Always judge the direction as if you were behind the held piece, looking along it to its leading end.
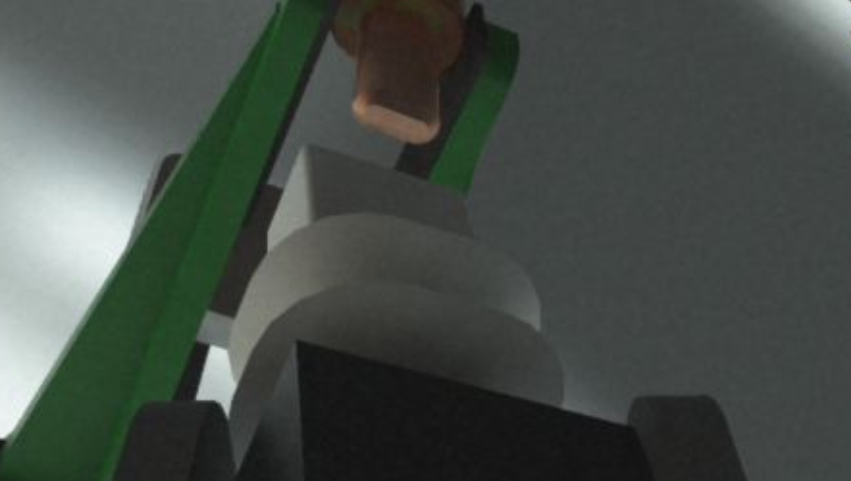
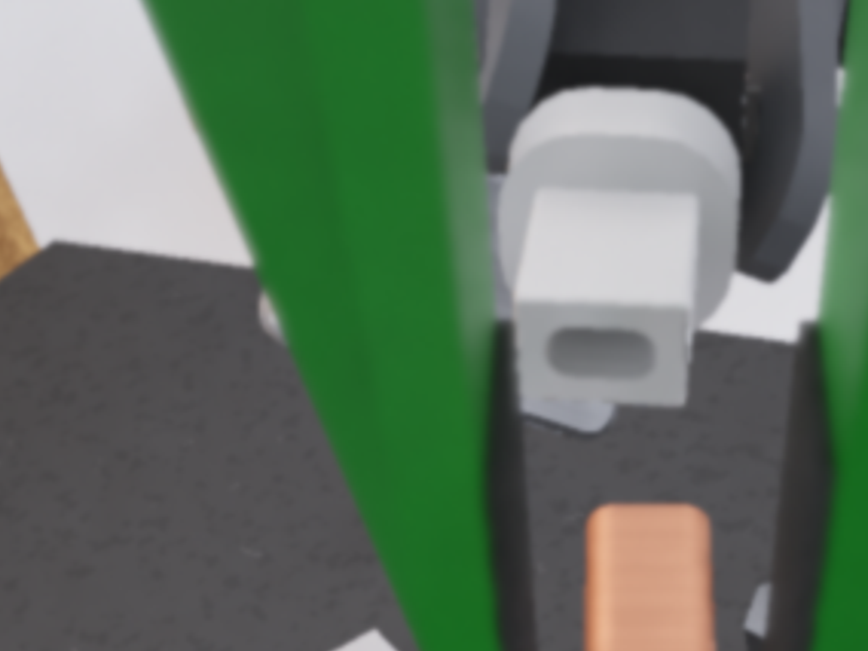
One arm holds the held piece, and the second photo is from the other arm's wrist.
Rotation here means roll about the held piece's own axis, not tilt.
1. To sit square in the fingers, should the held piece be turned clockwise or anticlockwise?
Anticlockwise

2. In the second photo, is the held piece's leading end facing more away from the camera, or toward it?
Toward

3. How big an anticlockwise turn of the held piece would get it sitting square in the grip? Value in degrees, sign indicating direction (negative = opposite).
24
